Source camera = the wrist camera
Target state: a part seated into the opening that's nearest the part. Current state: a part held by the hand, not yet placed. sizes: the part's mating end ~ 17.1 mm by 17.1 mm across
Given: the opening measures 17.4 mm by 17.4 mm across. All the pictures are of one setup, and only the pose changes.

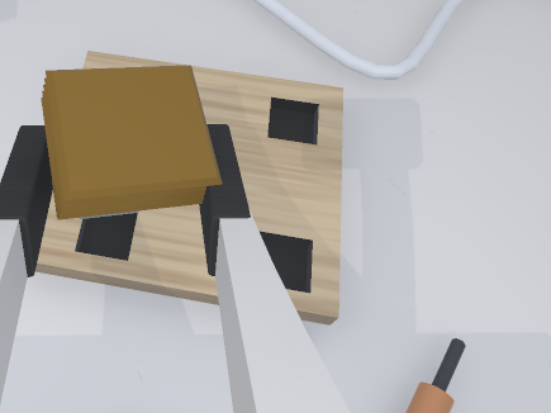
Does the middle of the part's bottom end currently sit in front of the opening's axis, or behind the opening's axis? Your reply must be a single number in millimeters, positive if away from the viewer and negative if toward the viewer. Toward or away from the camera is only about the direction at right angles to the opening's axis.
2.9
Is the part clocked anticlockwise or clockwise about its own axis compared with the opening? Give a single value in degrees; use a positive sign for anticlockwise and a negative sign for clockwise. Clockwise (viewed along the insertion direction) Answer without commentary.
22
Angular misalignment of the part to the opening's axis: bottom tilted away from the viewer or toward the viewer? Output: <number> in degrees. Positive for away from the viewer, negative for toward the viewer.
5
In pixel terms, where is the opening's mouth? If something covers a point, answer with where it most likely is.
(106, 230)
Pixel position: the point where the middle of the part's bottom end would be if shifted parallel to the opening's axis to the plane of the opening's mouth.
(109, 221)
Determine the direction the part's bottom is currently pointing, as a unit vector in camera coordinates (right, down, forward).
[-0.23, 0.44, 0.87]

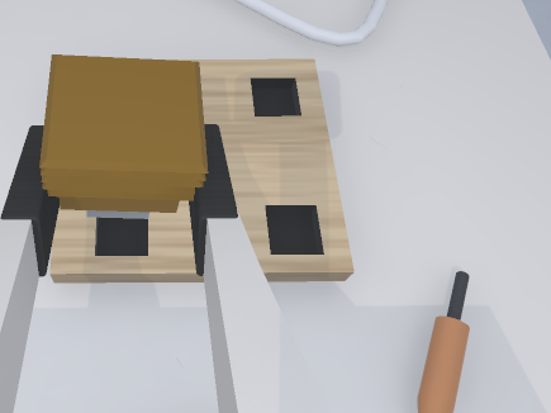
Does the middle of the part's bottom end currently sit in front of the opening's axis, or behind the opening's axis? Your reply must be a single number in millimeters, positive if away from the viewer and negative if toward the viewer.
-0.1
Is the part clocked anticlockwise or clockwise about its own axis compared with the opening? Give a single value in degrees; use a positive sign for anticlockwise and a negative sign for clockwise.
0
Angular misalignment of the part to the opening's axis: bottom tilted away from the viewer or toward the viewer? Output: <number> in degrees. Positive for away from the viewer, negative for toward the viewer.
-4
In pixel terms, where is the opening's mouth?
(122, 230)
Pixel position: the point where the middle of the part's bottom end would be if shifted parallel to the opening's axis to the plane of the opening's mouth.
(122, 230)
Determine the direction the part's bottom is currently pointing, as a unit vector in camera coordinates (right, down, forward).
[-0.08, 0.56, 0.83]

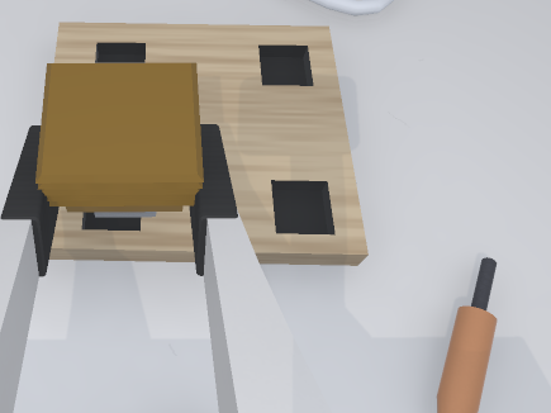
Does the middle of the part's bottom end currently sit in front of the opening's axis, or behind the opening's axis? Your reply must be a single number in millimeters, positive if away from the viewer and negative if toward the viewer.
-0.6
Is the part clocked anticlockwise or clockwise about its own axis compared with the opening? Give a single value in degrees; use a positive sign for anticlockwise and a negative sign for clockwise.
2
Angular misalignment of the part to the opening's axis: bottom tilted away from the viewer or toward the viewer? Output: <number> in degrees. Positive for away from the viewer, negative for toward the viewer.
0
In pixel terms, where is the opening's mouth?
(112, 203)
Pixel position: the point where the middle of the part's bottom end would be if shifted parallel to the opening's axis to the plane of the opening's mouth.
(126, 203)
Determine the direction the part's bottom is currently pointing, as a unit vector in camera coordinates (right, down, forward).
[0.00, 0.50, 0.87]
